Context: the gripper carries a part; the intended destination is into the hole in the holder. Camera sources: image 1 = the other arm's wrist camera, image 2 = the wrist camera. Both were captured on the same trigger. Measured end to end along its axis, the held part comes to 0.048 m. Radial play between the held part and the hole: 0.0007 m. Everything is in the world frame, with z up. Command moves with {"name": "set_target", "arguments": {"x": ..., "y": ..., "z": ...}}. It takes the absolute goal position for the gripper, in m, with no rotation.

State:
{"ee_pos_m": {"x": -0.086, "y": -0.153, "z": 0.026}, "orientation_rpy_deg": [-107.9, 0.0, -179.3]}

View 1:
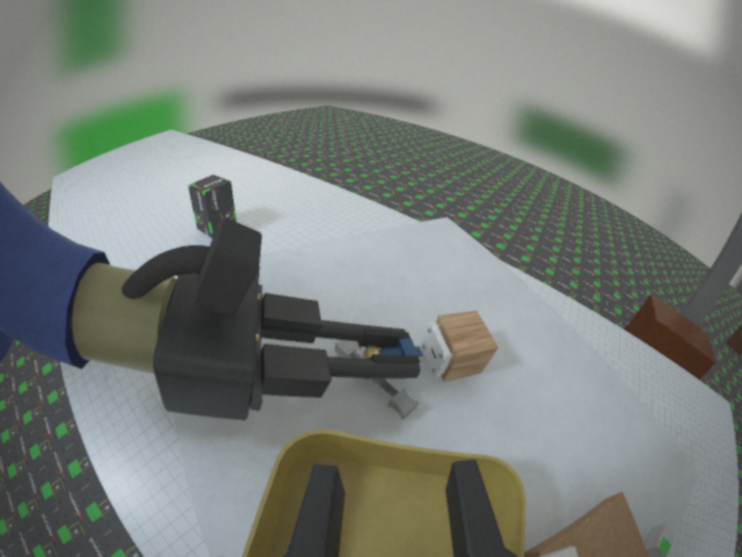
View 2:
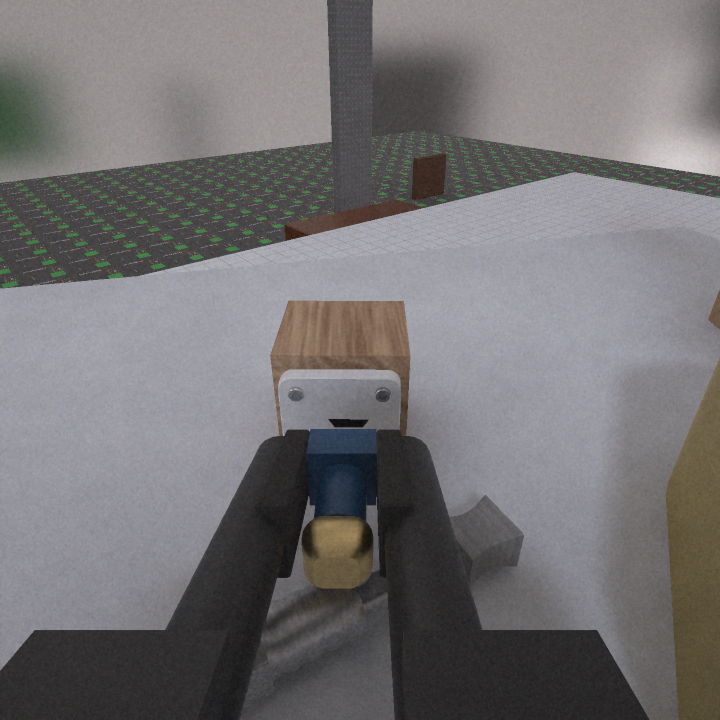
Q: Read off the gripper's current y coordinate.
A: -0.153

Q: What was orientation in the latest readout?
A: [-107.9, 0.0, -179.3]
